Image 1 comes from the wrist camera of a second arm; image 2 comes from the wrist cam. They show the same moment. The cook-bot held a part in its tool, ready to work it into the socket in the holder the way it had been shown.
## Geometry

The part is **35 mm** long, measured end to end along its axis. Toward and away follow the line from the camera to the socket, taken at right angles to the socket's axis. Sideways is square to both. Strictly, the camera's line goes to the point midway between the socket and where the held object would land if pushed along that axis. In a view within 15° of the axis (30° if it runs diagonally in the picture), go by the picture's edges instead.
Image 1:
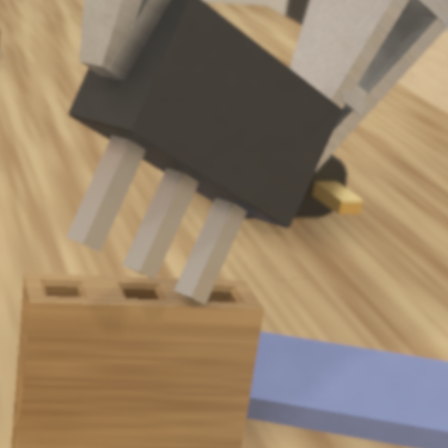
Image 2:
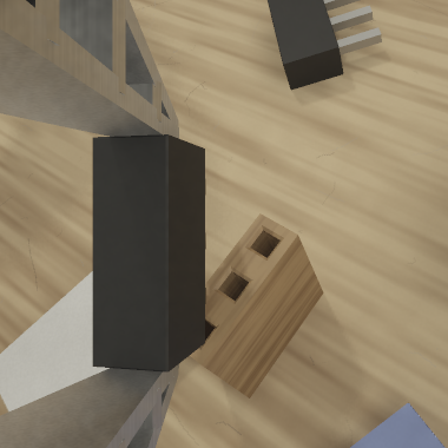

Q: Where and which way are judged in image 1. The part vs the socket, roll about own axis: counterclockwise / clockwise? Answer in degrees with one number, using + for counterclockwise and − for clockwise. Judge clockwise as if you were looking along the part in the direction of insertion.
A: 31
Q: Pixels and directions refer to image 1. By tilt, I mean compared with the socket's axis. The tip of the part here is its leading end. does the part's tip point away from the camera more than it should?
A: no
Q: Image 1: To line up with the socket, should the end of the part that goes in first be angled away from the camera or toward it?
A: away
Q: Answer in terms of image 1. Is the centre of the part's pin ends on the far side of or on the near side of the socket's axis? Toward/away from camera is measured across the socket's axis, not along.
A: Near side
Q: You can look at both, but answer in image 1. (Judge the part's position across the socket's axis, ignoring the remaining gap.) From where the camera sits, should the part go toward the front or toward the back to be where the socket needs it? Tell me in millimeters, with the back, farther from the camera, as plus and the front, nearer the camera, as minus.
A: +10.1 mm
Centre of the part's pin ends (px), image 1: [138, 272]
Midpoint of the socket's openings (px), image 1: [141, 291]
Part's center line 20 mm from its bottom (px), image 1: [196, 143]
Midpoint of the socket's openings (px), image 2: [232, 284]
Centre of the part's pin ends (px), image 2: [198, 241]
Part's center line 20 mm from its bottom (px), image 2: [164, 246]
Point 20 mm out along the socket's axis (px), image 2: [201, 246]
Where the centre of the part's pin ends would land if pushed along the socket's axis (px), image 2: [209, 254]
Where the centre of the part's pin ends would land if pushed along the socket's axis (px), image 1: [133, 316]
